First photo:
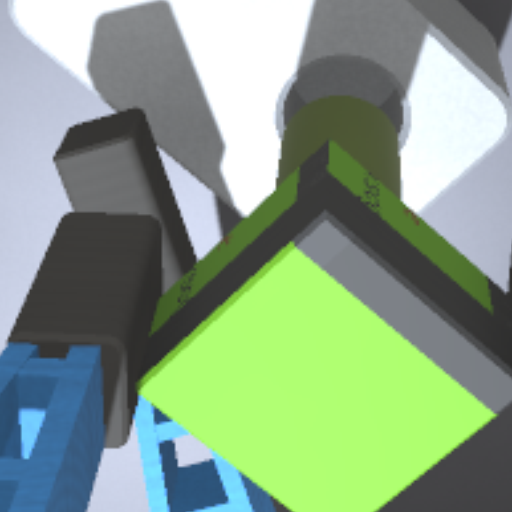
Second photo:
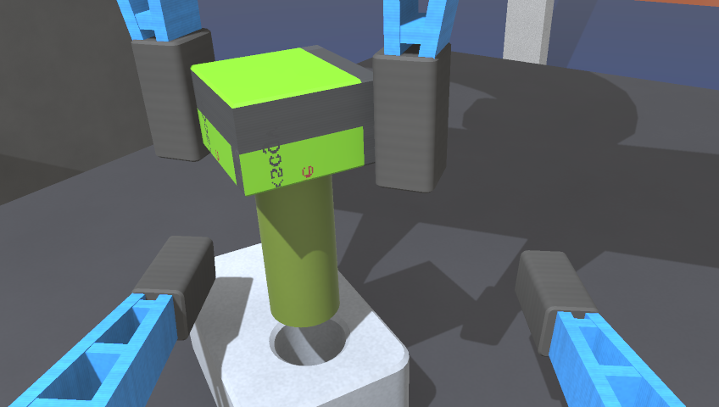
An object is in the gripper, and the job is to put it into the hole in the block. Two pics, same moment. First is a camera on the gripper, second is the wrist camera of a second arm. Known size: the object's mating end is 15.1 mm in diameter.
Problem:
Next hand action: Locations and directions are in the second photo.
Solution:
It's lined up and straight, so slide it straight in.
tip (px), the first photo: [340, 149]
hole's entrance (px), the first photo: [343, 118]
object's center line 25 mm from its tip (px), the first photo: [336, 246]
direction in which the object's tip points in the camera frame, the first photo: [0.03, -0.42, 0.91]
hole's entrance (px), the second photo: [309, 336]
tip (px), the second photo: [305, 304]
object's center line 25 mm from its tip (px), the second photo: [295, 203]
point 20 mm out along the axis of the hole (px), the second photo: [302, 263]
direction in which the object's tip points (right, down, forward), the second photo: [0.03, 0.87, 0.48]
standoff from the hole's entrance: 9.3 mm
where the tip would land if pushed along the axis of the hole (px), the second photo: [308, 336]
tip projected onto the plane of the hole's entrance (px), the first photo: [341, 119]
